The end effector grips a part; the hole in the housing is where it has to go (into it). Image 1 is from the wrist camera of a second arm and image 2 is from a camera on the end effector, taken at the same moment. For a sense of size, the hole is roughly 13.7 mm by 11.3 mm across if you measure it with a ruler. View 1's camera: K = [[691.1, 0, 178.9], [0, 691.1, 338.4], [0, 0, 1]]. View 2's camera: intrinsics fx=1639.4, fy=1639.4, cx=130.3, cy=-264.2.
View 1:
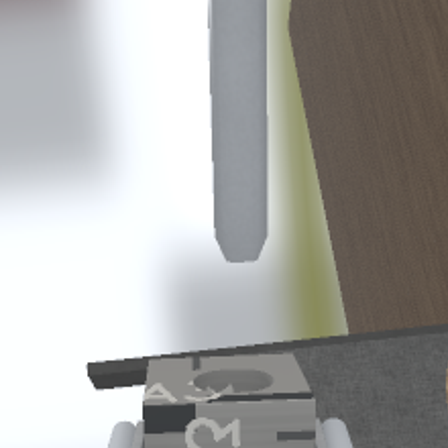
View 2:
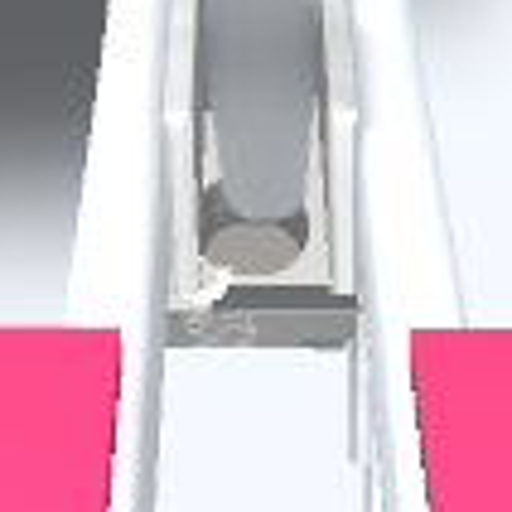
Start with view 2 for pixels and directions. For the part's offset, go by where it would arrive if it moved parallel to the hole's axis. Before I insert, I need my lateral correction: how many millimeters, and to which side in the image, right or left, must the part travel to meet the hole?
2 mm, left

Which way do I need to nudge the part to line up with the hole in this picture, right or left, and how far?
Left, 2 mm

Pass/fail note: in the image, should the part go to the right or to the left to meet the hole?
To the left
